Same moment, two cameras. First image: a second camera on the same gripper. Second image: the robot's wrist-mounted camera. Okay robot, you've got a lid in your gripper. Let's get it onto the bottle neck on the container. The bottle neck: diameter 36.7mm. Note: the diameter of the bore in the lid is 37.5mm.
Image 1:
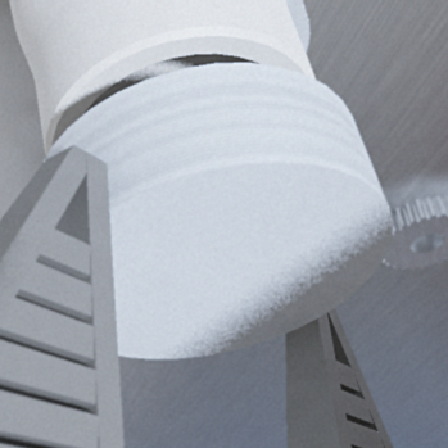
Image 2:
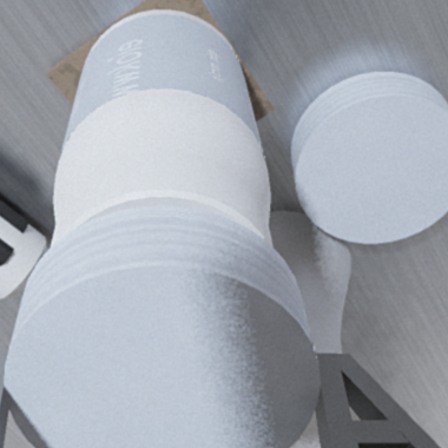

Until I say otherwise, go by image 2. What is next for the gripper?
It's lined up and straight, so slide it straight on.
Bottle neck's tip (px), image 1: (183, 142)
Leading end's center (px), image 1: (194, 186)
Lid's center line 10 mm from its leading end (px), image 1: (211, 250)
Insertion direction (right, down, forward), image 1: [-0.16, -0.85, 0.50]
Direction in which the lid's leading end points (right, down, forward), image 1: [-0.15, -0.86, 0.49]
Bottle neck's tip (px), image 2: (161, 295)
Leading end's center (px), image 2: (161, 325)
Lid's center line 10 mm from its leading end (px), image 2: (161, 372)
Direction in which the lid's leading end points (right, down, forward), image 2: [0.01, -0.57, 0.82]
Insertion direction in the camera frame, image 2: [0.01, -0.56, 0.83]
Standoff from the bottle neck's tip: 7.4 mm
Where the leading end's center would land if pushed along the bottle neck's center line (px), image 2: (161, 295)
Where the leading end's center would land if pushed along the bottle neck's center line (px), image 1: (183, 142)
